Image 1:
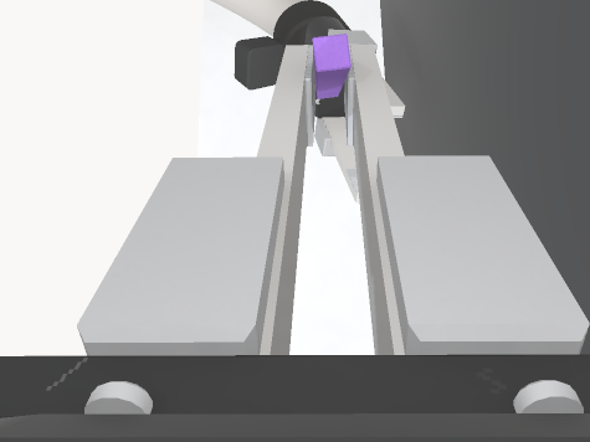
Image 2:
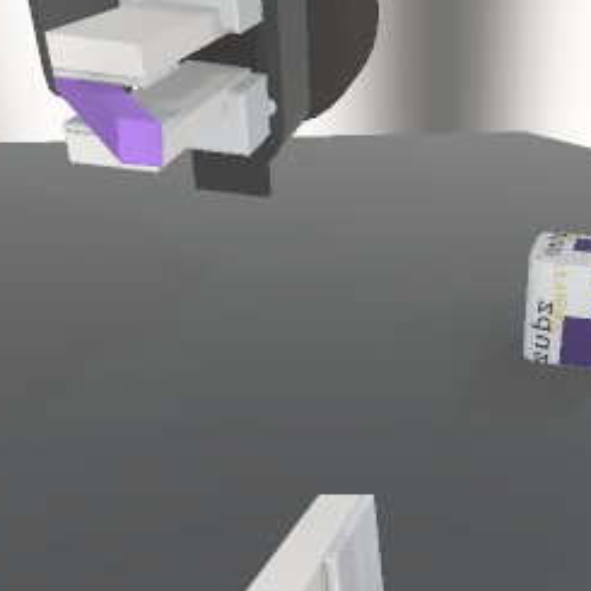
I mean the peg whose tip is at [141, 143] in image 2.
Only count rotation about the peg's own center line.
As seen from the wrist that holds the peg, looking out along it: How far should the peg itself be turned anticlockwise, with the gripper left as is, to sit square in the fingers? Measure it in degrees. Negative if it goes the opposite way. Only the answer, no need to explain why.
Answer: -6.7
